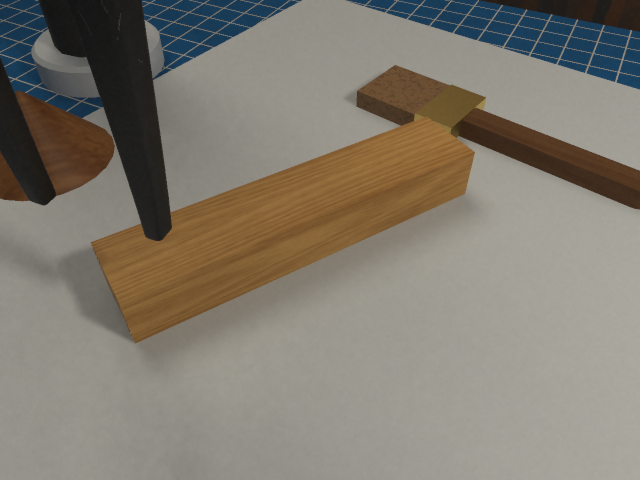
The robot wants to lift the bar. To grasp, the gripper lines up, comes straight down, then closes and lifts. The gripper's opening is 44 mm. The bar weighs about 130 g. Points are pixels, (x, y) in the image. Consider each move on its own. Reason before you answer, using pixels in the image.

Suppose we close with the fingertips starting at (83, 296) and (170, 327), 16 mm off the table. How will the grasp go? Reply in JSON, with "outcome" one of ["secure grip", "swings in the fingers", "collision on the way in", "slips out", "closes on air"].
Way in: clear.
The fingers overlap it by 13 mm from their tips.
They meet a corner or a slope.
That's too steep for friction to hold.
Answer: {"outcome": "slips out"}

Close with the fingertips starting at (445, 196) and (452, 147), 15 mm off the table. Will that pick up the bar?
Way in: clear.
The fingers overlap it by 14 mm from their tips.
They meet a corner or a slope.
That's too steep for friction to hold.
Answer: No
